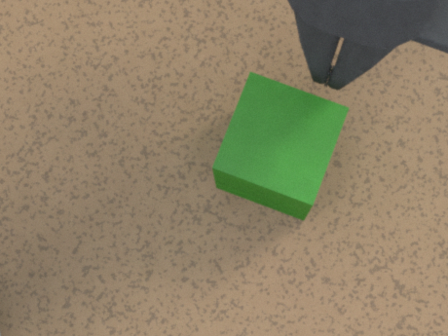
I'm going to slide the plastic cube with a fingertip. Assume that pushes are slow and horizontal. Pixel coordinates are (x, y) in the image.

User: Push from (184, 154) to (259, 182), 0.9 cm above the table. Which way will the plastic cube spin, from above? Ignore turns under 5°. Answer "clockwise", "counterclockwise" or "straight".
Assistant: counterclockwise
